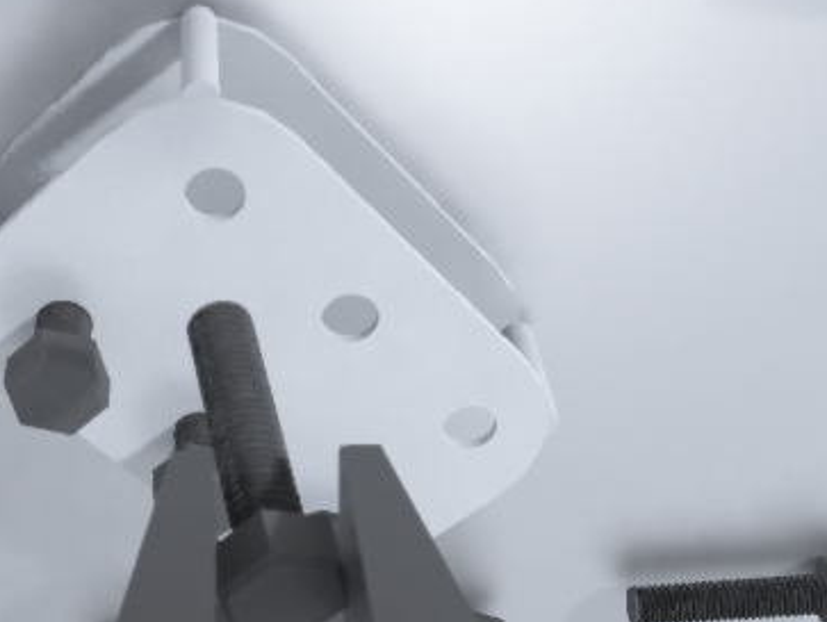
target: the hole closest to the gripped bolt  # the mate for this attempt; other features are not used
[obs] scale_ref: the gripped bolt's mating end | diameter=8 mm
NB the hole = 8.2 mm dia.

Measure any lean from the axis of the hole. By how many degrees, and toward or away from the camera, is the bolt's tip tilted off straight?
6 degrees, toward the camera.

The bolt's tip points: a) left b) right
a
